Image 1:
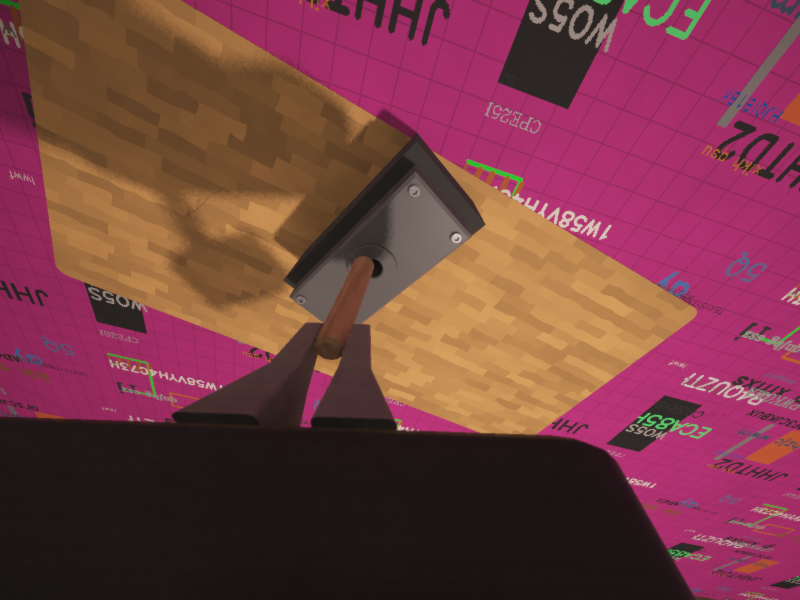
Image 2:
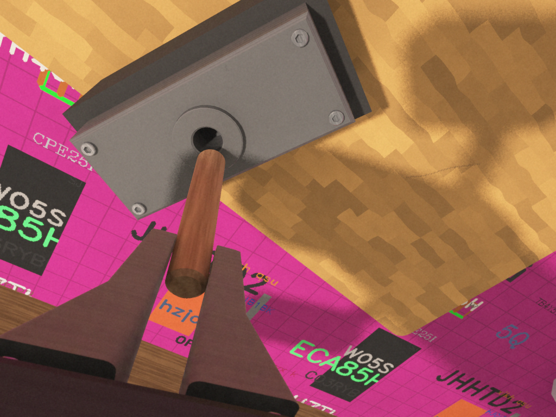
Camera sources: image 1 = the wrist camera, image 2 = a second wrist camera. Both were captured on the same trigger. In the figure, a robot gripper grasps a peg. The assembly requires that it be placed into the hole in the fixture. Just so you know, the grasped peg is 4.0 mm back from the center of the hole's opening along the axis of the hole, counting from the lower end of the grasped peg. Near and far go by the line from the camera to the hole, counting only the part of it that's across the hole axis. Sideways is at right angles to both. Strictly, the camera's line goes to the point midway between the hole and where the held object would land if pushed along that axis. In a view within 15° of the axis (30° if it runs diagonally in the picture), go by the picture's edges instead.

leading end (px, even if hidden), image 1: [364, 264]
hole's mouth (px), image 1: [371, 268]
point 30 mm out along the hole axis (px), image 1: [362, 301]
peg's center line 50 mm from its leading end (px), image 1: [337, 328]
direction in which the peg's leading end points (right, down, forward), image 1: [0.09, -0.54, 0.83]
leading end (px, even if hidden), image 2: [211, 160]
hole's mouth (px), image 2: [207, 142]
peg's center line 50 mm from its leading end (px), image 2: [192, 254]
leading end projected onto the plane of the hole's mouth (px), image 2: [213, 155]
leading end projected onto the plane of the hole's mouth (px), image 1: [365, 260]
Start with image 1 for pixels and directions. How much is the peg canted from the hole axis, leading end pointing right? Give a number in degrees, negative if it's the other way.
+2
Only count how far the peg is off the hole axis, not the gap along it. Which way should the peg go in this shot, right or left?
It should go right.
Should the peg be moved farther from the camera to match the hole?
Yes
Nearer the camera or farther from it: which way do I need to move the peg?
Farther from it.
